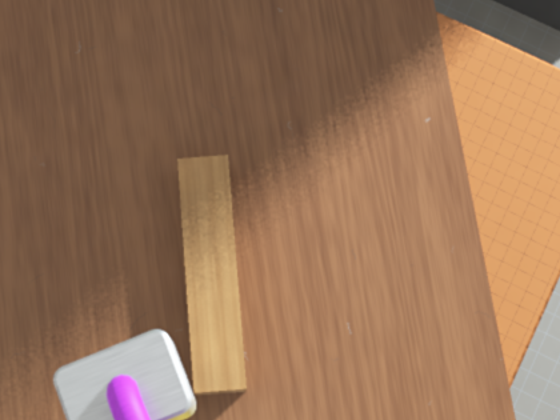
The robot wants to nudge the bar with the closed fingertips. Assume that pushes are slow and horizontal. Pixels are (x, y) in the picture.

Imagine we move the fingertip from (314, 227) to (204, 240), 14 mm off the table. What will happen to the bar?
It slides, and turns counterclockwise by about 20° (seen from above).

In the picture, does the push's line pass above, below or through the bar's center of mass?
Above it

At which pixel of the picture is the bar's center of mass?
(211, 274)
